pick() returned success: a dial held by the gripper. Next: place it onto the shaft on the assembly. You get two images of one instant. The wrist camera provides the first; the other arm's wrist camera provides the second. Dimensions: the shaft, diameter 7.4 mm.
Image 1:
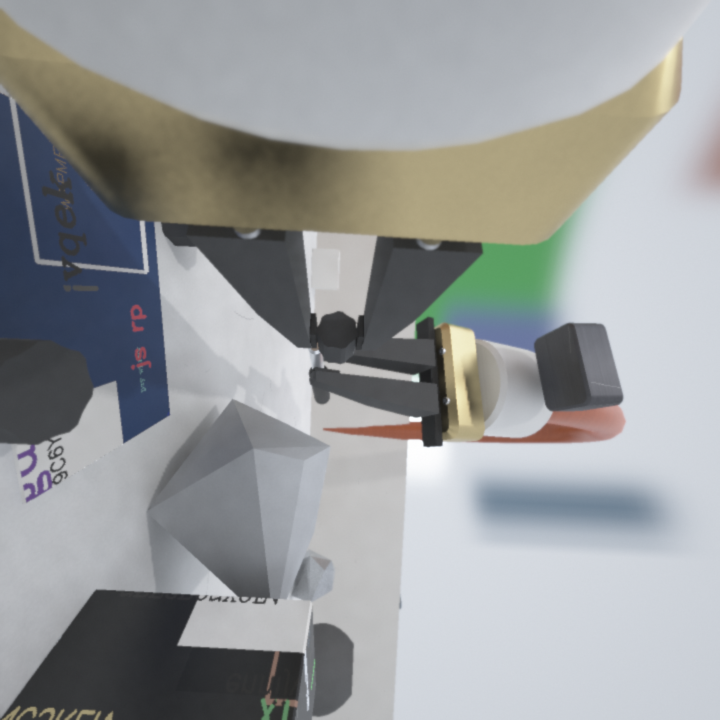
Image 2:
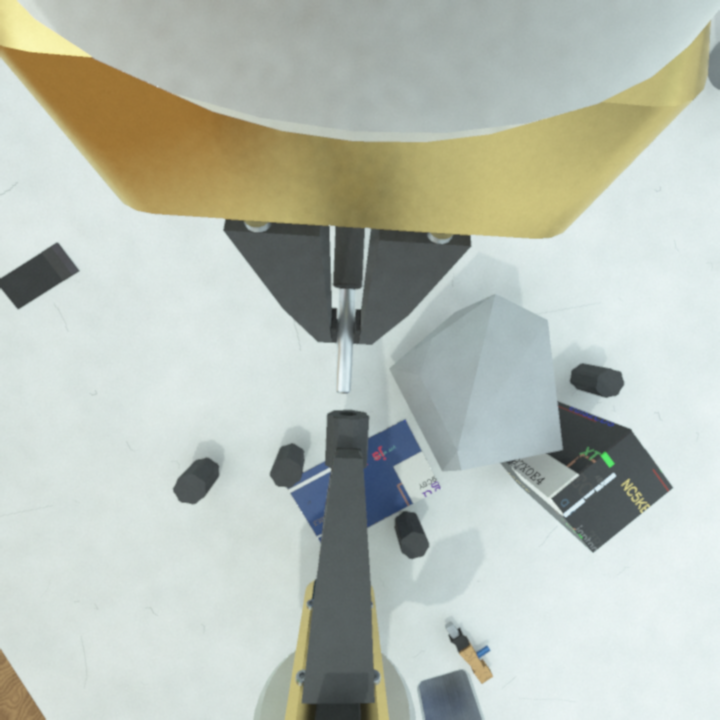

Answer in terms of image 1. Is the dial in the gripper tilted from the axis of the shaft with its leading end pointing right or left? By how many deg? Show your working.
Leading end at [336, 347]
20 mm back along its center line: [337, 331]
If it were straight, that would be at [337, 331]
The difference has a component of 0.0 px left
At about 2.32 px/mm, that's 0.0 / 2.32 = 0.0 mm
Its tail end leans asin(0.0 / 20) = 0° that way
Answer: 0°
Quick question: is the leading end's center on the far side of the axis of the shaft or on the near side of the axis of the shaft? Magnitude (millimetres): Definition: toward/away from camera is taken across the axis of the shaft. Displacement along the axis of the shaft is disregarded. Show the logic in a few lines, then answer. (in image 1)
Image 1: leading end at [336, 347], shaft at [315, 346]
Image 2: leading end at [348, 413], shaft at [342, 393]
Let g be the gap along the axis, d the offset away from image 1's camera, and s the offset to the right in image 1
s ≈ 10.7 mm
In image 1 it looks -1.9 mm out along the axis: 0.36 g + 0.93 d - 0.08 s = -1.9
In image 2 it looks 8.5 mm out along the axis: 0.99 g - 0.01 d + 0.16 s = 8.5
Solving: g = 6.8 mm, d = -3.8 mm
Answer: Near side, 3.8 mm
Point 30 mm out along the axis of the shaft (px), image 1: [311, 321]
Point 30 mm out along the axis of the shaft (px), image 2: [339, 458]
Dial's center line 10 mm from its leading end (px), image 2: [347, 437]
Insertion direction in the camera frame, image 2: [0.05, -1.00, -0.05]
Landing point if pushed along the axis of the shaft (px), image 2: [349, 397]
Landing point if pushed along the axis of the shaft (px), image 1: [336, 352]
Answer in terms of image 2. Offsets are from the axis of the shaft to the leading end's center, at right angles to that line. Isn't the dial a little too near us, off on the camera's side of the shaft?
Yes
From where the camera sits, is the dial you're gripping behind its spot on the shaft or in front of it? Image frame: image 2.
In front
